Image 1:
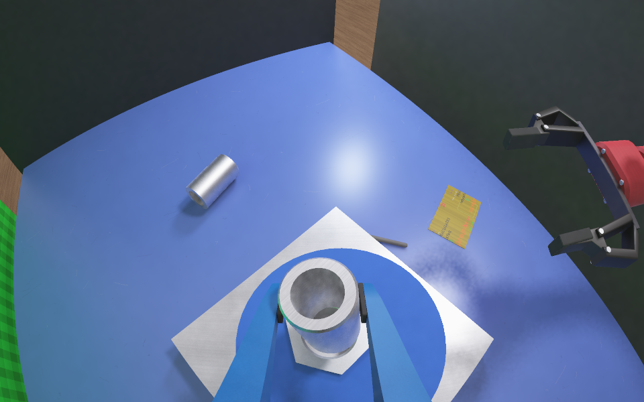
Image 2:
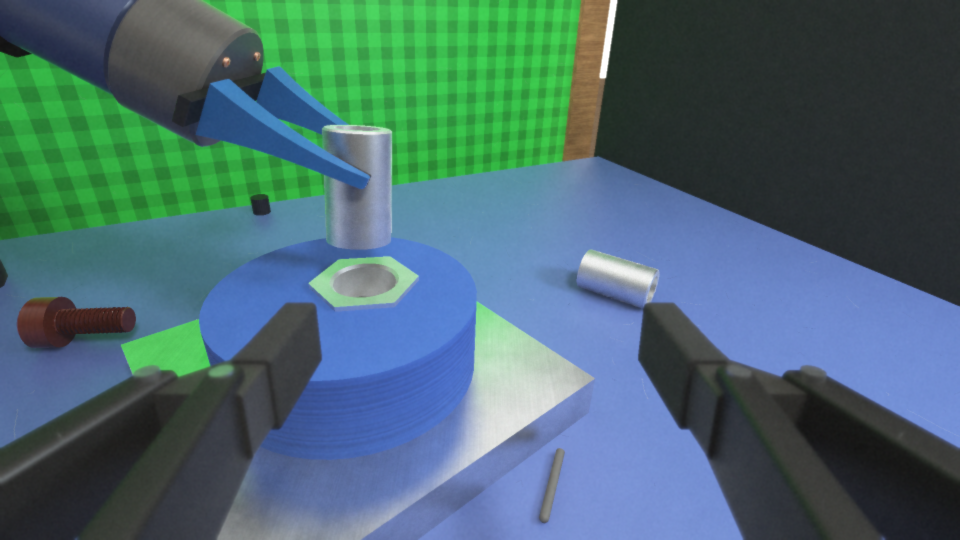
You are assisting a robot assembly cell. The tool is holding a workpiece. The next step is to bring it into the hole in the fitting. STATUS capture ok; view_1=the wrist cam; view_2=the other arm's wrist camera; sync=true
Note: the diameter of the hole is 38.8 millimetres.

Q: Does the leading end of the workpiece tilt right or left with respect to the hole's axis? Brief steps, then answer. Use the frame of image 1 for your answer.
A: Leading end at (331, 325)
50 mm back along its center line: (321, 302)
If it were straight, that would be at (336, 304)
The difference has a component of 15.5 px left
At about 2.0 px/mm, that's 15.5 / 2.0 = 7.8 mm
Its top leans asin(7.8 / 50) = 9° that way, so its leading end points right
Answer: Right

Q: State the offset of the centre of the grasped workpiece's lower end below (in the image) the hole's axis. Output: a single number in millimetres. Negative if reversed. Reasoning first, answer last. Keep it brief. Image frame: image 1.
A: Leading end at (331, 325), hole at (329, 331)
Gap along the axis ≈ 27.5 mm
Pushed straight in, it lands at (329, 333)
Its miss has a component of 1.7 px down in the image
Scale that way ≈ 1.3 px/mm
Offset = 1.7 / 1.3 = 1.3 mm
Answer: 1.3
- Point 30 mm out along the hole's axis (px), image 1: (331, 322)
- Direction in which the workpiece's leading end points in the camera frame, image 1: [0.13, 0.60, 0.79]
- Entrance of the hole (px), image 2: (364, 279)
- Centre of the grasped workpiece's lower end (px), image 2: (359, 239)
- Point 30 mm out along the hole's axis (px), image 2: (360, 236)
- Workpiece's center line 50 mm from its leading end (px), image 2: (357, 155)
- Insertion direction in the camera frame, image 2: [-0.04, 0.87, 0.49]
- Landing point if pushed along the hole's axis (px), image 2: (362, 279)

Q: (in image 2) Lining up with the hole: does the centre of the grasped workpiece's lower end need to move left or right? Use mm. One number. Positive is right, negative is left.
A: 1.2

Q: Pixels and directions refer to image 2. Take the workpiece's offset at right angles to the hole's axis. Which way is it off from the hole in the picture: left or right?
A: Left
